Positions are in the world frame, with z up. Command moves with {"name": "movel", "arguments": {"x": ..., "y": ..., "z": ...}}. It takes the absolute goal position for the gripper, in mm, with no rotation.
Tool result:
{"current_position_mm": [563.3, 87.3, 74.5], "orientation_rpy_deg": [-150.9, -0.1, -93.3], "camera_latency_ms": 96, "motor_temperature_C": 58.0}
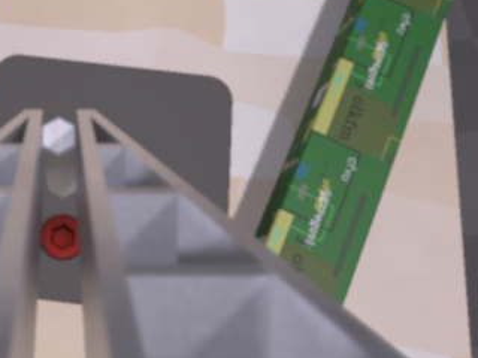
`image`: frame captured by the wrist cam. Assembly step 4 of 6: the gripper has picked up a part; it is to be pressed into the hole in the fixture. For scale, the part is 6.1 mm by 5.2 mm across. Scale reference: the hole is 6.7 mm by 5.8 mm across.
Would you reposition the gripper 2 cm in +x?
{"name": "movel", "arguments": {"x": 583.3, "y": 87.3, "z": 74.5}}
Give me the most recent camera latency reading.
96 ms
